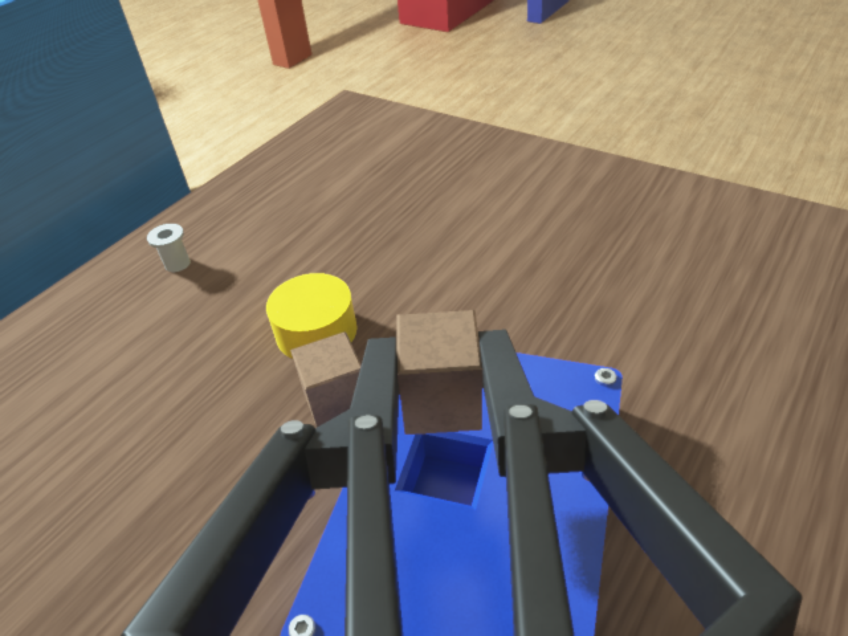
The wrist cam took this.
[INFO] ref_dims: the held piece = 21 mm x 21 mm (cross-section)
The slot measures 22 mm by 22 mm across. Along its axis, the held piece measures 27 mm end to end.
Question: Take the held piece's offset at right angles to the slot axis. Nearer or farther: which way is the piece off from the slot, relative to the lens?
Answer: Farther
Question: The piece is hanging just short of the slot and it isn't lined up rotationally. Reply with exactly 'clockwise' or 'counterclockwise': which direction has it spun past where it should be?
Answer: counterclockwise
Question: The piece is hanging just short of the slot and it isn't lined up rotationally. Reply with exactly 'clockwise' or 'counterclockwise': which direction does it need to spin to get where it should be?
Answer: clockwise
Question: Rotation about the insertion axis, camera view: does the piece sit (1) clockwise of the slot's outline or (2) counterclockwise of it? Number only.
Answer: 2
